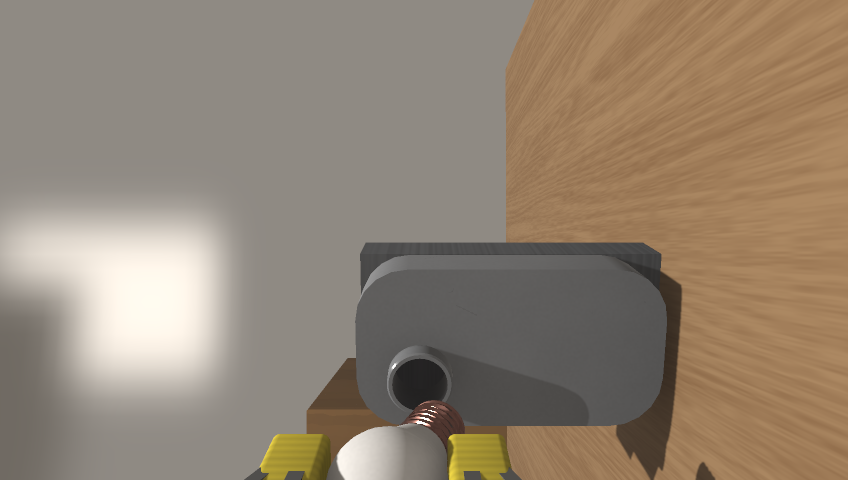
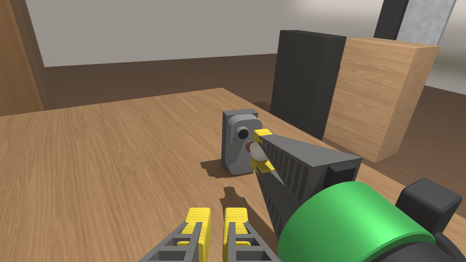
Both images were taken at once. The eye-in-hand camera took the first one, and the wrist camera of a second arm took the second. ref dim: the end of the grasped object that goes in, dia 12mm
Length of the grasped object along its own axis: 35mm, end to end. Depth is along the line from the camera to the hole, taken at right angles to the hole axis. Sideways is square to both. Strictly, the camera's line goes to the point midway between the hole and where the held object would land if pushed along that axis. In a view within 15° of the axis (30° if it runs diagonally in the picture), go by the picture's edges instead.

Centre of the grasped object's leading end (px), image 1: (438, 426)

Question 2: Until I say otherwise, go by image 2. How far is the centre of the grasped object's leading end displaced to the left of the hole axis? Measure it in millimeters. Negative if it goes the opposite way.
2.5
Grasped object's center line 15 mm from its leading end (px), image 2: (256, 148)
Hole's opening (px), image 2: (243, 134)
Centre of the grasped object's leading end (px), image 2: (250, 146)
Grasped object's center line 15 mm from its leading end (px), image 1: (410, 462)

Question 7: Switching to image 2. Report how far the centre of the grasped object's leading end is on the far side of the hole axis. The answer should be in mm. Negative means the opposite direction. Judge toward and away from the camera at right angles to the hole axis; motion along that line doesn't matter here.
3.1

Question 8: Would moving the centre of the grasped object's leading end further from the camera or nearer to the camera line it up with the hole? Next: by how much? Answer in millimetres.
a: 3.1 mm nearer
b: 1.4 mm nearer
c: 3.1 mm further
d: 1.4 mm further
a
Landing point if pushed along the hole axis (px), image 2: (243, 137)
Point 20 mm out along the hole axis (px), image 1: (418, 426)

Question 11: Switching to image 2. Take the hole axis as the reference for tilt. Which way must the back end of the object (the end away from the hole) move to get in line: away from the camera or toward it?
Away from the camera

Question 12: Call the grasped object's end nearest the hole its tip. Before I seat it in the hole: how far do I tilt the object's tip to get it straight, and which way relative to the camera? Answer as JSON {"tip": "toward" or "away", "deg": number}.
{"tip": "toward", "deg": 16}
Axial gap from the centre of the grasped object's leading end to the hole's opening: 20.0 mm
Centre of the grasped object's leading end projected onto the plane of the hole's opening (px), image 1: (437, 385)
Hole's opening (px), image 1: (419, 385)
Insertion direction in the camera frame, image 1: [0.00, -0.19, 0.98]
